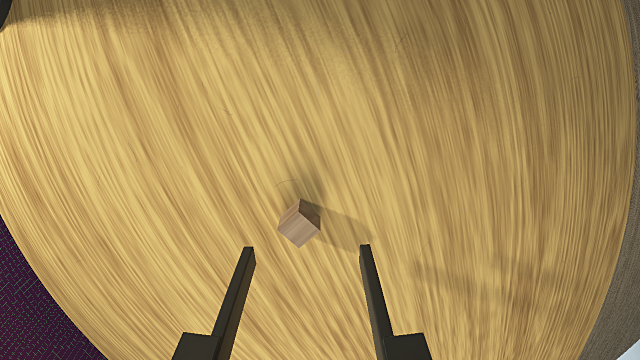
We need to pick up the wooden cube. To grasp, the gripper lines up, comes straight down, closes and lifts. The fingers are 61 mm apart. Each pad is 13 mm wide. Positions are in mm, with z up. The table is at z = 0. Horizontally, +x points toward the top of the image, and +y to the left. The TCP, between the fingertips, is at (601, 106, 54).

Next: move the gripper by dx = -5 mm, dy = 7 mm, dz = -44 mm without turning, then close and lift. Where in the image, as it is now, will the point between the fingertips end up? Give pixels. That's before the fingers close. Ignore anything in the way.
(298, 224)

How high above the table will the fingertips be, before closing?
10 mm

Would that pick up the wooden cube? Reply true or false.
true

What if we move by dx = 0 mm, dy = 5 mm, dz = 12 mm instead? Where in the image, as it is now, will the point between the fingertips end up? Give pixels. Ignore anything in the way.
(296, 267)

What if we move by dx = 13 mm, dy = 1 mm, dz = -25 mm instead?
(306, 214)

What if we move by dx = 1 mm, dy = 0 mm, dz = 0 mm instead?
(306, 253)
